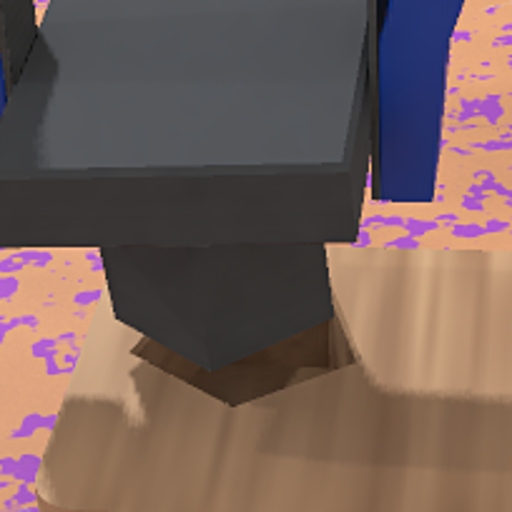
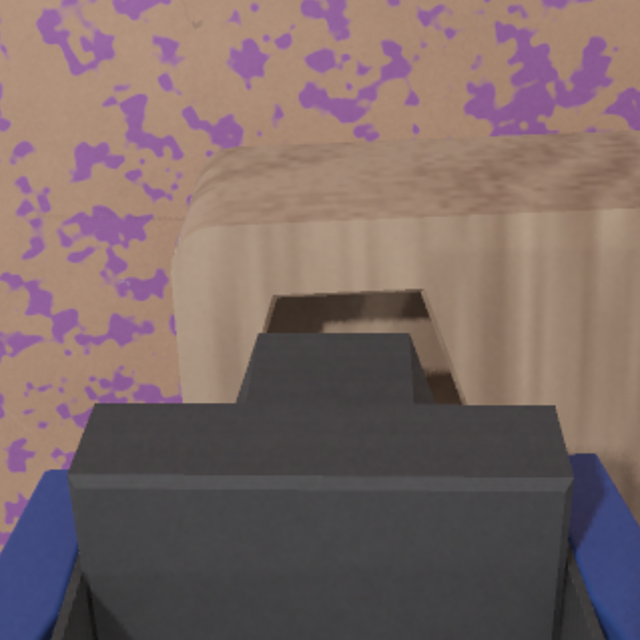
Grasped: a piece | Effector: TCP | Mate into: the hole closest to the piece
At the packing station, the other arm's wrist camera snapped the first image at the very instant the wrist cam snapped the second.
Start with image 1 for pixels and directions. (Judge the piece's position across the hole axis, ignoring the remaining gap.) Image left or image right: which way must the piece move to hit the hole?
Image right
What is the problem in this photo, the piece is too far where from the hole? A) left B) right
A
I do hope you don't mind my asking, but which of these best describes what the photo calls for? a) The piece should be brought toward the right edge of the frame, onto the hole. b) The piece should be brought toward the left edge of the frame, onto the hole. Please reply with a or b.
a
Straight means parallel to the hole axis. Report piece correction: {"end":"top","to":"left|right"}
{"end":"top","to":"right"}
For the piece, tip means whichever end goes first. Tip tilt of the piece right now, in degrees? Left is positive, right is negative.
-5°
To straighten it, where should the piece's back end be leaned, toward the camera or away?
It should be leaned away from the camera.
